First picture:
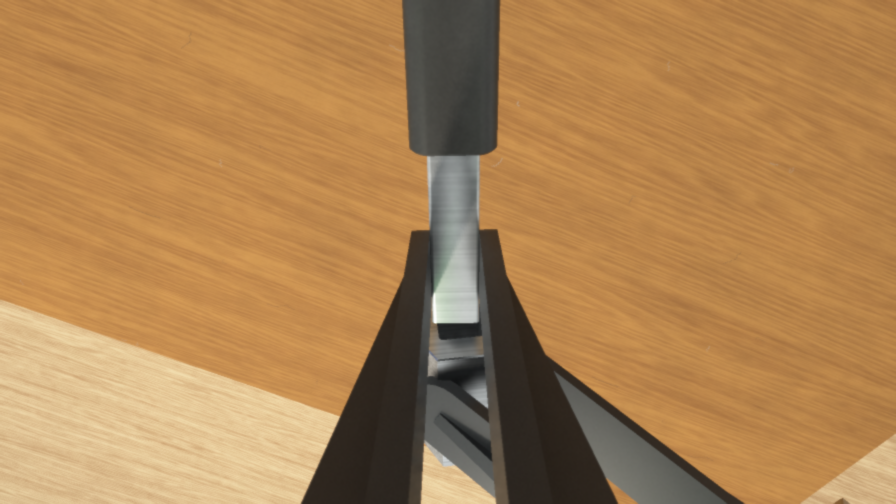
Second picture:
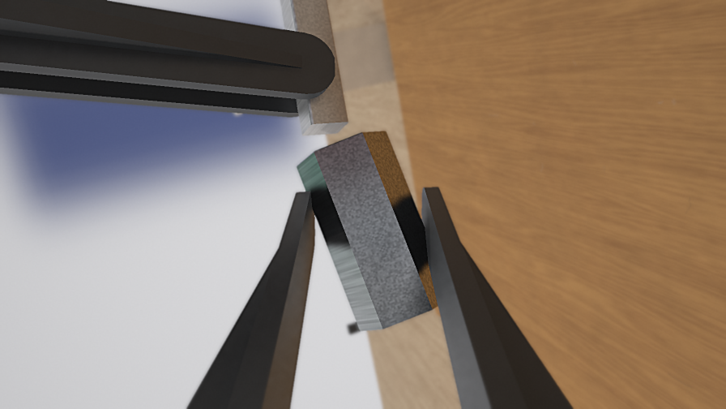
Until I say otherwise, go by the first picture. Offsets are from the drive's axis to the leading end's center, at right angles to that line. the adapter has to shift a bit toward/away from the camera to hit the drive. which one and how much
toward, 2.9 mm
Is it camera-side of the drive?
No.
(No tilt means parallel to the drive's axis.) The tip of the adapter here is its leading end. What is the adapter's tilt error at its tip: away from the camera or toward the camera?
The tip is off by 12° toward the camera.
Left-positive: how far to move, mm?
0.8 mm
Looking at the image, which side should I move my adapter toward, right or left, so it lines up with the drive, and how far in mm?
Left, 0.8 mm
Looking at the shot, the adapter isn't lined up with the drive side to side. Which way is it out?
Right
